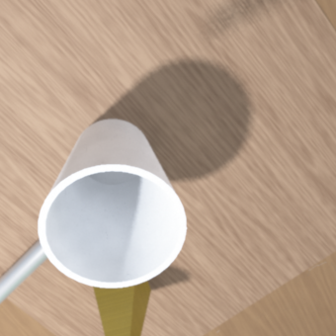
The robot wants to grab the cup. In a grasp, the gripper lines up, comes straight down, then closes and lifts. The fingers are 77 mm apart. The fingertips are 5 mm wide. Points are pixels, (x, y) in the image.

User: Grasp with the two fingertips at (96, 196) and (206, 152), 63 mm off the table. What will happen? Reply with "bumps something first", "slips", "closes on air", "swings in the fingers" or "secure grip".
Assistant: secure grip
